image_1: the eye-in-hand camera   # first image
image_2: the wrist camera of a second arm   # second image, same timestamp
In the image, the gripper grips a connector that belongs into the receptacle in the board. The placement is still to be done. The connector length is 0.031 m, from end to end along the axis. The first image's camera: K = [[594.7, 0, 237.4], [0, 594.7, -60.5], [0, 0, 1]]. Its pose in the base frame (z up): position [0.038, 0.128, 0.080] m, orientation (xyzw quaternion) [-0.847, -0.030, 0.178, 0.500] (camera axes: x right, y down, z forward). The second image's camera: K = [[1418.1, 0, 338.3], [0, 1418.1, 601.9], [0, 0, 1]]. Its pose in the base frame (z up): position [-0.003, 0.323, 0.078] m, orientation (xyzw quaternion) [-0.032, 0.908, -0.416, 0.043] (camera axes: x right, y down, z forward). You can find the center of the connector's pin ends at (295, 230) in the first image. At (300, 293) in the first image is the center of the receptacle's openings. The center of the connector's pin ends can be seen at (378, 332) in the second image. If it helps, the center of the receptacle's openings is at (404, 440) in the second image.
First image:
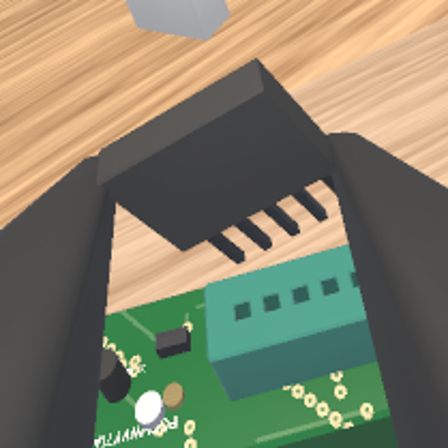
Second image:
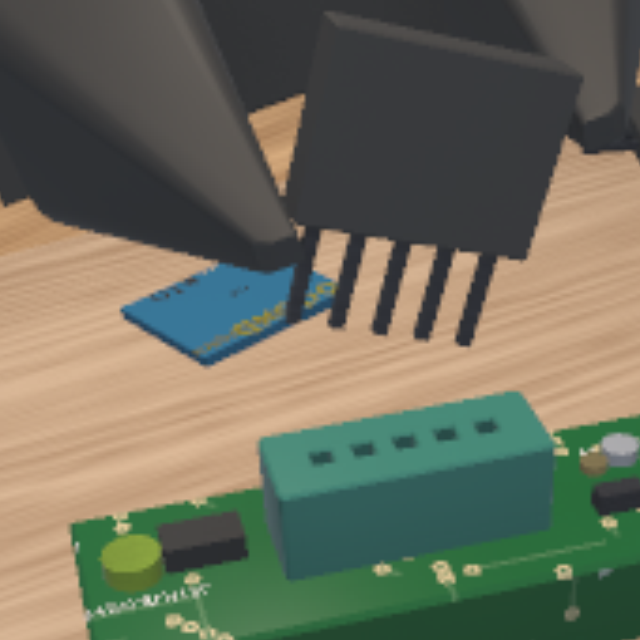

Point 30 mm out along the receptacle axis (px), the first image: (253, 169)
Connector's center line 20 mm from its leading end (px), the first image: (223, 165)
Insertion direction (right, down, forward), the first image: [0.27, 0.86, 0.44]
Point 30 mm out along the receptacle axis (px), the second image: (398, 202)
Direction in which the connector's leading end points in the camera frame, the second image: [-0.23, 0.83, 0.51]
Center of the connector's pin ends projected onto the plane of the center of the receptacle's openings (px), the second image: (383, 445)
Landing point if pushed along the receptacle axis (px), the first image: (315, 288)
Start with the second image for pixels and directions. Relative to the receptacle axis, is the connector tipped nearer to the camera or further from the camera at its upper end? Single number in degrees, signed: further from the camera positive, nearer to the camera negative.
+9
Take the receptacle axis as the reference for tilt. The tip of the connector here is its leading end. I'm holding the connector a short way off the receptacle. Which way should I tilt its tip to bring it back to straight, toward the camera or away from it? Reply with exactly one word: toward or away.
away
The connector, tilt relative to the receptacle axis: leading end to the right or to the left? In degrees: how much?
16° left
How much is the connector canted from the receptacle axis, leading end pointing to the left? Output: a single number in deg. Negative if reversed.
+16
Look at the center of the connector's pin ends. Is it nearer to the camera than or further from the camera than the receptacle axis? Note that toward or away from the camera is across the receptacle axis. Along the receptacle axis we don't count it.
Nearer
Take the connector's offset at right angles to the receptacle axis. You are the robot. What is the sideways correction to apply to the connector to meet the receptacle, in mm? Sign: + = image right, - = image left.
+2.6 mm
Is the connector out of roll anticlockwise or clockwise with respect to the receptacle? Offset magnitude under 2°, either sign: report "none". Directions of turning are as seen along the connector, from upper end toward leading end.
none
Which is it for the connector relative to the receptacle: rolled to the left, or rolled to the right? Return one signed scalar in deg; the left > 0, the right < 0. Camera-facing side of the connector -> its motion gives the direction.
+1
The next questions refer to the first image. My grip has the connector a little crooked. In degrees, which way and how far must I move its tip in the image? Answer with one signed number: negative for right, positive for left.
19°
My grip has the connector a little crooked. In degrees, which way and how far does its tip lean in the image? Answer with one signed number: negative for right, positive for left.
-19°
